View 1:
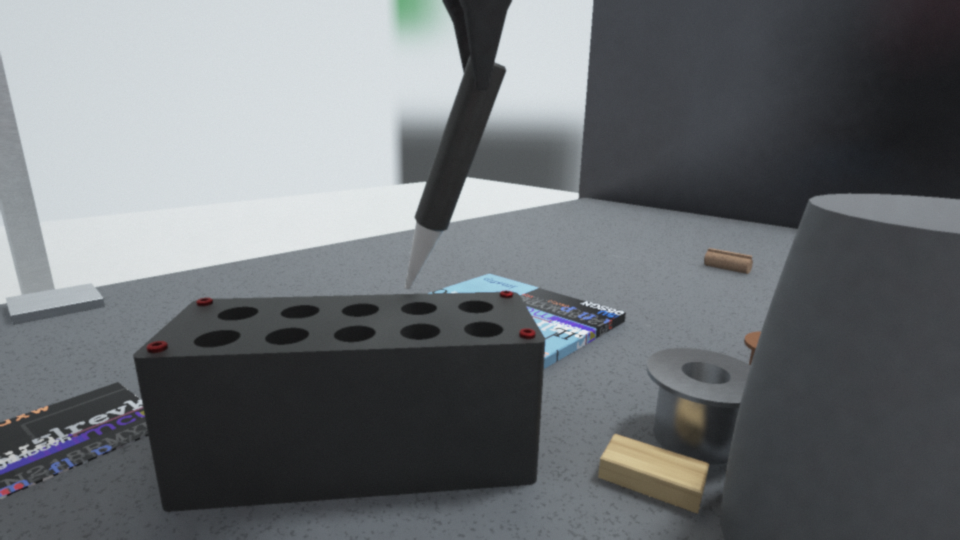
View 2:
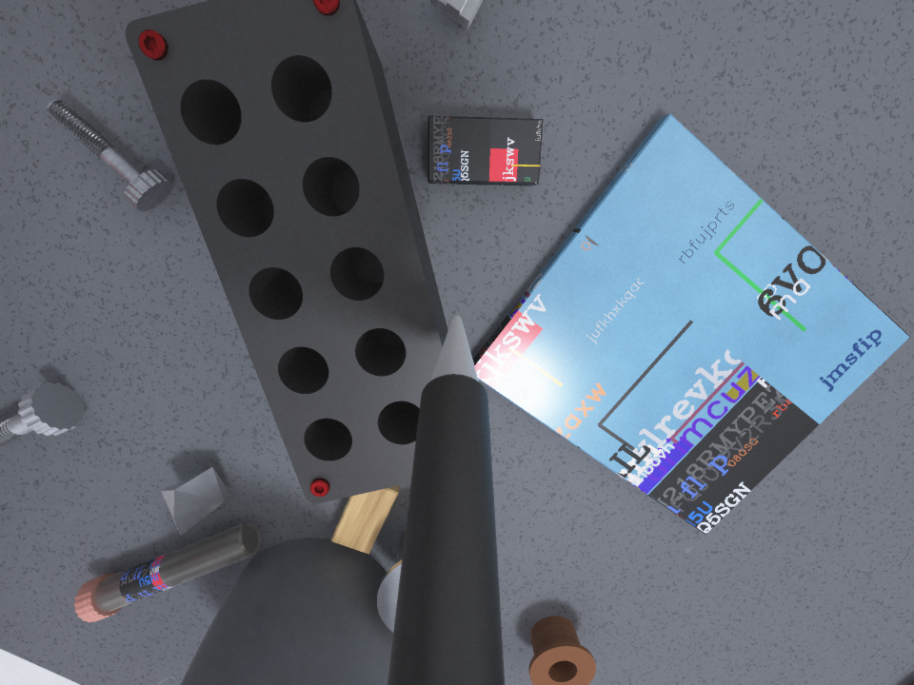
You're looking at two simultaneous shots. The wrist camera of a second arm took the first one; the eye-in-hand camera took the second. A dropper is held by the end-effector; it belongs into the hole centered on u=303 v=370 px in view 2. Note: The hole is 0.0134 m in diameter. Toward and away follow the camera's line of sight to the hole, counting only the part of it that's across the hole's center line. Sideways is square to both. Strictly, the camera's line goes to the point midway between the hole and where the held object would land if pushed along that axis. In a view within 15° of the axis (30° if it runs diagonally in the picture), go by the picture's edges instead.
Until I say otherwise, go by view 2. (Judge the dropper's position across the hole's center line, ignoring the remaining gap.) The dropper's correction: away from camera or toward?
Away from the camera.
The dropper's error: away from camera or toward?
Toward the camera.
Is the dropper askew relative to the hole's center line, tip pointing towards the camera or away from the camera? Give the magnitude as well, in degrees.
19 degrees towards
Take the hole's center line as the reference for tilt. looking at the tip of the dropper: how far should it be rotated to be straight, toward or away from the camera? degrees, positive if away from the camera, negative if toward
+19°
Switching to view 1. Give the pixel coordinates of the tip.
[407, 288]
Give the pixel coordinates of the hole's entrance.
[420, 331]
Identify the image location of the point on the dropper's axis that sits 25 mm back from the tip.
[427, 233]
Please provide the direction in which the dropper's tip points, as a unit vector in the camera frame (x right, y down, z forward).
[-0.36, 0.87, 0.35]
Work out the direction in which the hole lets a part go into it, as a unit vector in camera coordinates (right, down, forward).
[-0.02, 0.96, 0.29]
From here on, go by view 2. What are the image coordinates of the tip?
[456, 319]
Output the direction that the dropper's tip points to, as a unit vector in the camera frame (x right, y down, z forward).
[0.02, -0.60, 0.80]
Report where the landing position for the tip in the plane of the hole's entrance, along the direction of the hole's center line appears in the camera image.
[456, 318]
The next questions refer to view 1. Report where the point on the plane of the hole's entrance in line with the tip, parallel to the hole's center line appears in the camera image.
[407, 289]
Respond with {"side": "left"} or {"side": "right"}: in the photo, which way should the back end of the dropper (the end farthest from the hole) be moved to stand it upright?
{"side": "left"}
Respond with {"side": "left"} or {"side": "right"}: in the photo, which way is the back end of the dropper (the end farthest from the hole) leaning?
{"side": "right"}
